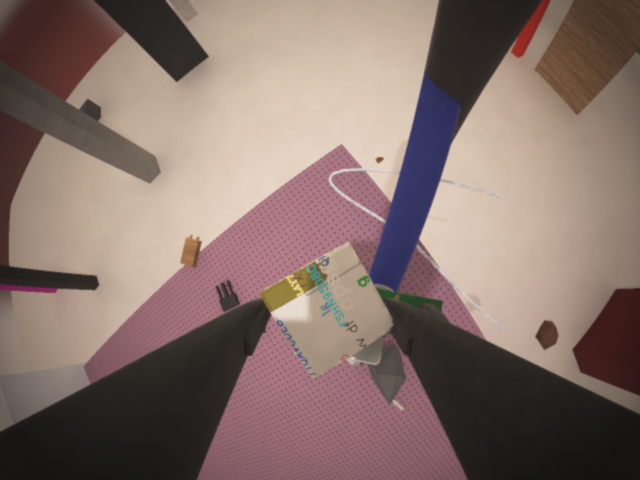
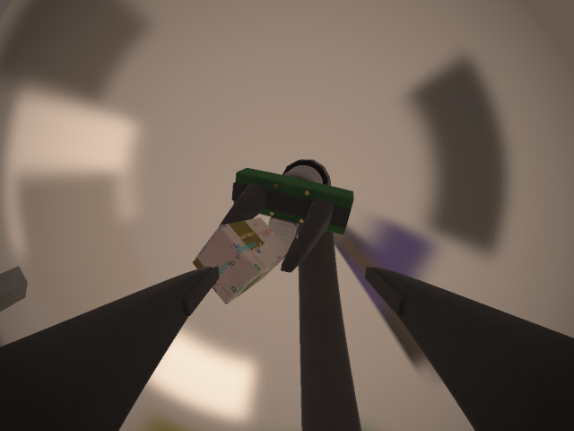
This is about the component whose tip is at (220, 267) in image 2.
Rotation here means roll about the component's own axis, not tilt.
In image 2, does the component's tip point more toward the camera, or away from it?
Toward
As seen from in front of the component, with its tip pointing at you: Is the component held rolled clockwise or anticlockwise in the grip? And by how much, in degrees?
Clockwise, 31°
